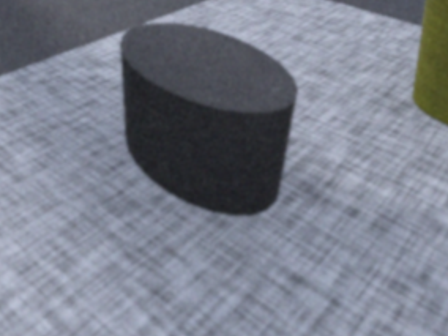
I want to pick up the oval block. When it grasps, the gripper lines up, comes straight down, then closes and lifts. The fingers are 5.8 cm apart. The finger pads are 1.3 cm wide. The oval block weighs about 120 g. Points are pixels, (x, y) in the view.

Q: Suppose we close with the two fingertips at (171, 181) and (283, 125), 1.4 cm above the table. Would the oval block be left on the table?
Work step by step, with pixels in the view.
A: Way in: clear.
The fingers overlap it by 3.0 cm from their tips.
Width at the pads: 4.5 cm
Once gripped, the pads press on it about 15° from head-on.
Weight: about 120 g
Center of mass: (200, 111), 1.9 cm horizontally from the middle of where it's gripped
The pads can hold that.
Answer: No.
